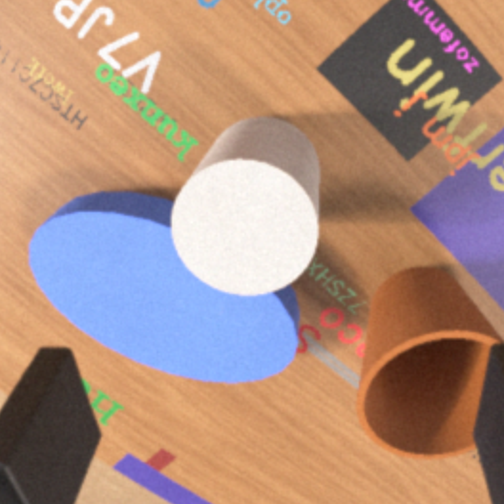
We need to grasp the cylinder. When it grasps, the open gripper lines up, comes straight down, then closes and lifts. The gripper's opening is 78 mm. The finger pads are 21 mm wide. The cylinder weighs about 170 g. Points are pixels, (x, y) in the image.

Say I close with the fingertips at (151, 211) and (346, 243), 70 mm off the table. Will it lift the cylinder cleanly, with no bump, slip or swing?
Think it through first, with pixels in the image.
Way in: clear.
The fingers overlap it by 4 mm from their tips.
Width at the pads: 56 mm
Once gripped, the pads press on it head-on.
Weight: about 170 g
Center of mass: (254, 196), 1 mm horizontally from the middle of where it's gripped
The pads can hold that.
Answer: Yes.
